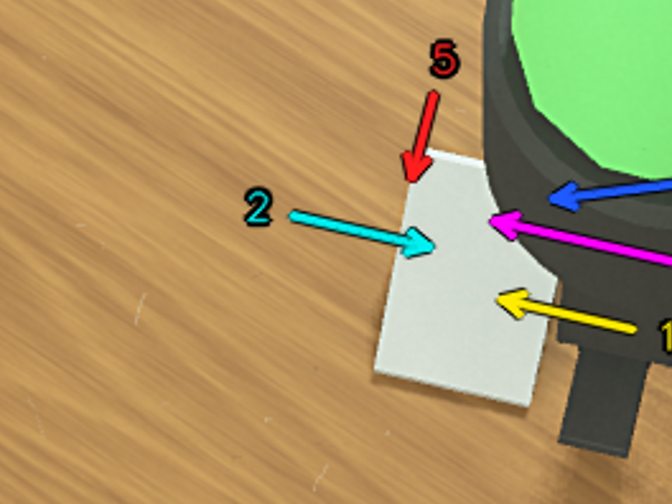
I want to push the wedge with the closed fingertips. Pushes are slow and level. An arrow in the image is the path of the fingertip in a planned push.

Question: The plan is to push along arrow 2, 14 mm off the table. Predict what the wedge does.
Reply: It slides along with almost no turn.
